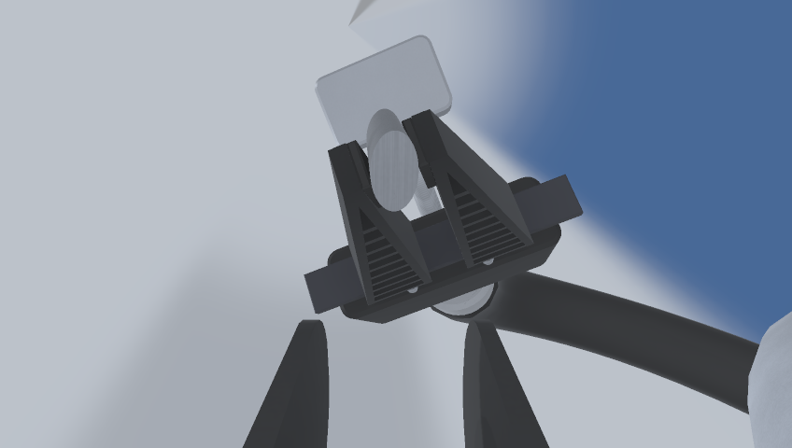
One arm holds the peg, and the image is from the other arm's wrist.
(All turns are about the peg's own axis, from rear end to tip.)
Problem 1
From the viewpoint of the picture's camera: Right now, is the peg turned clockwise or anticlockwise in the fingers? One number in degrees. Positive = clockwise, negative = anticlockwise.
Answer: 22
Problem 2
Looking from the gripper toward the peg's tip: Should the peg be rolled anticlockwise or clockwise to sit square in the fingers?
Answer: Clockwise
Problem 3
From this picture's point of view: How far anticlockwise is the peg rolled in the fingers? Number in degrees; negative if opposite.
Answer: -22
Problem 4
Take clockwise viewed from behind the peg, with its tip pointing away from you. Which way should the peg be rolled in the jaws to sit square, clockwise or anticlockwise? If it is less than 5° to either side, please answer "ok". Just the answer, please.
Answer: Clockwise
